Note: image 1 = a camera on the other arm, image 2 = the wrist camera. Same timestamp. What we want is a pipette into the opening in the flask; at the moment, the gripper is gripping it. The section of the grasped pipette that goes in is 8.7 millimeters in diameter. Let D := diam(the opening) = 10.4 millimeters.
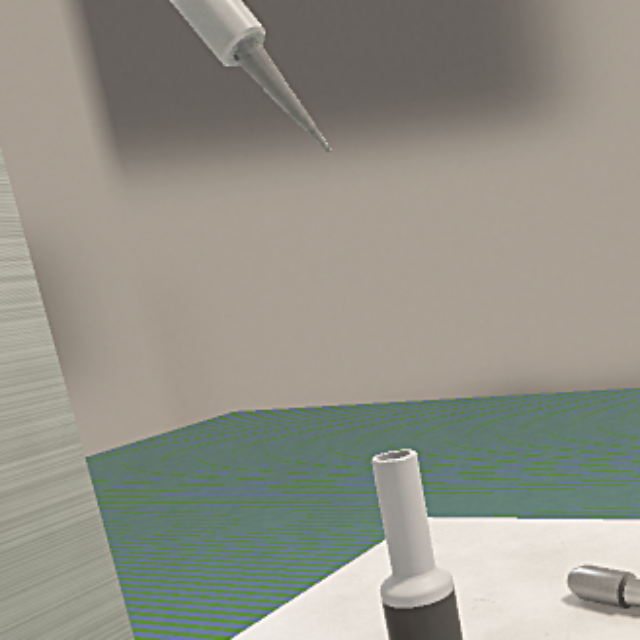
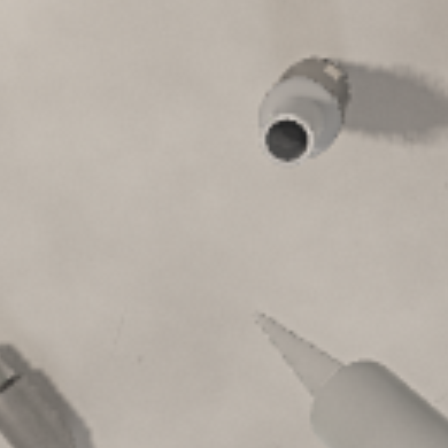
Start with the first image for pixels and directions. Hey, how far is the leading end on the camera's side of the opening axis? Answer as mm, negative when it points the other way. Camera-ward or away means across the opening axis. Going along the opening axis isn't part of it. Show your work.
Leading end at (329,150), opening at (393,455)
Gap along the axis ≈ 88.5 mm
Pushed straight in, it lands at (381,445)
Its miss has a component of 12.2 px away from the camera
Scale that way ≈ 0.66 px/mm
Offset = 12.2 / 0.66 = 18.5 mm
=> -18.5
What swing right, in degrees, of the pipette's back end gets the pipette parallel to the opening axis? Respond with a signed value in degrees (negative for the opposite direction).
31
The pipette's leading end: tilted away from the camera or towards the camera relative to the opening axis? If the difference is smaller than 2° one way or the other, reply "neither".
towards
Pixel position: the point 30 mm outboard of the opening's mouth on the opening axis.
(376,354)
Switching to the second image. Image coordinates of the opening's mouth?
(287,140)
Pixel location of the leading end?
(257,315)
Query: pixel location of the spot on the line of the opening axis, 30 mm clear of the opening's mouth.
(275,160)
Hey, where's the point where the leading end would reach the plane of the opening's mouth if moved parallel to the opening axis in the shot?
(296,215)
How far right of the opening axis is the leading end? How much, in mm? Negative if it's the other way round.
1.4
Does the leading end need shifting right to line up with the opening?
no
